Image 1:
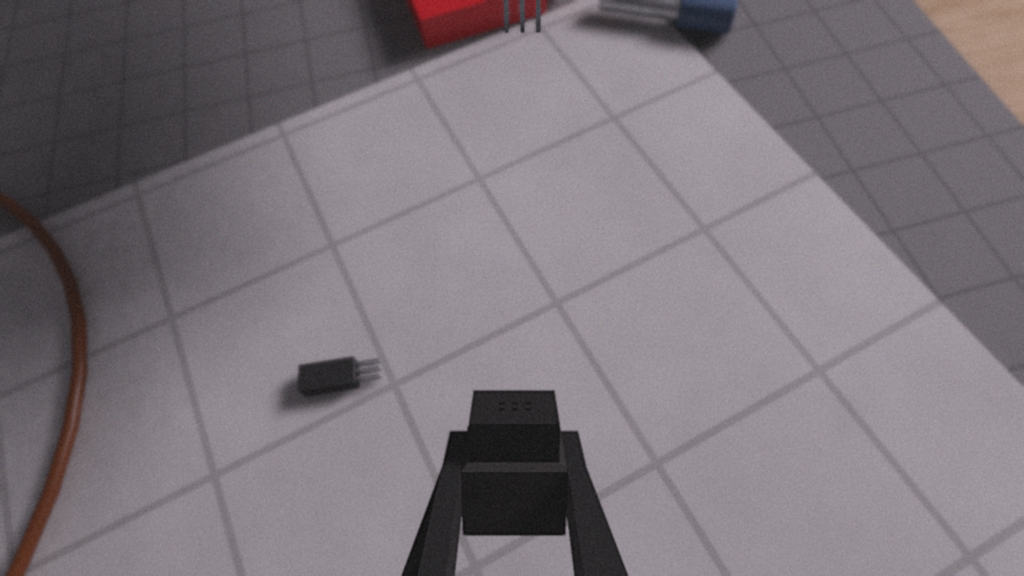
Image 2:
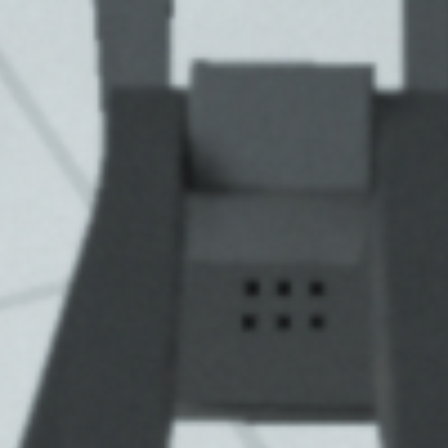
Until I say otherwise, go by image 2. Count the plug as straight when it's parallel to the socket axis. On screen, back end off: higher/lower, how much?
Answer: Higher, 6°

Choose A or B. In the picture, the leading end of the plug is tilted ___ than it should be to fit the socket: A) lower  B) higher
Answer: A

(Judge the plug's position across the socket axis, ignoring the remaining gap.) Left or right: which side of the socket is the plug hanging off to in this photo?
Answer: left

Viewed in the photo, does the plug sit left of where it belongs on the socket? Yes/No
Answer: Yes

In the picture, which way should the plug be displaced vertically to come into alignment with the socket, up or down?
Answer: Down
